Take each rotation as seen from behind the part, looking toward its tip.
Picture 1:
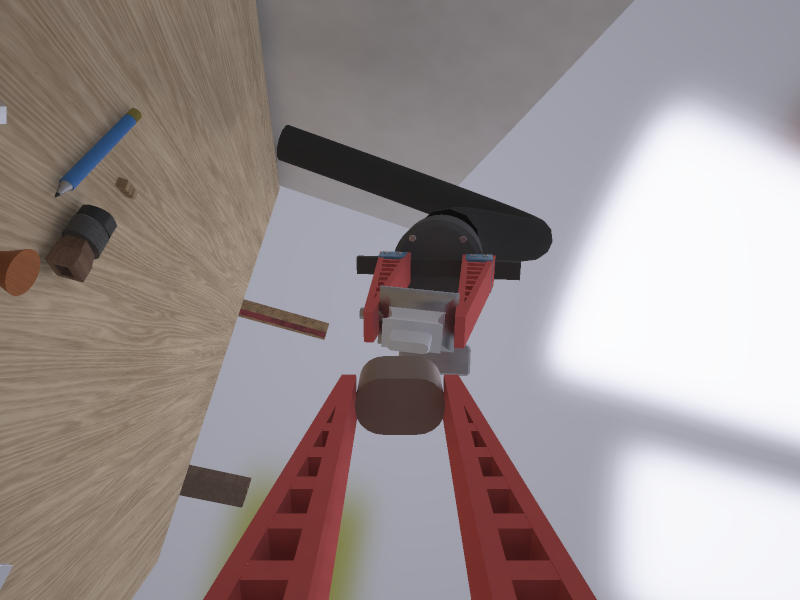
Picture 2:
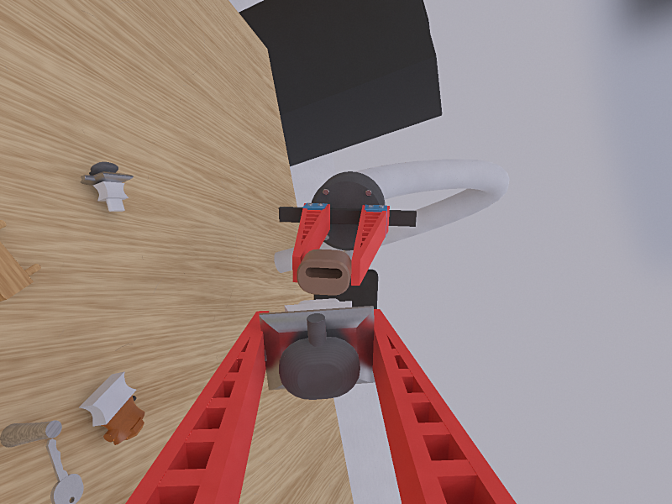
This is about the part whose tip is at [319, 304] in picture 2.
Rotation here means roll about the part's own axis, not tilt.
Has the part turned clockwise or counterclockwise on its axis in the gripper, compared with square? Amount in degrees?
3° counterclockwise
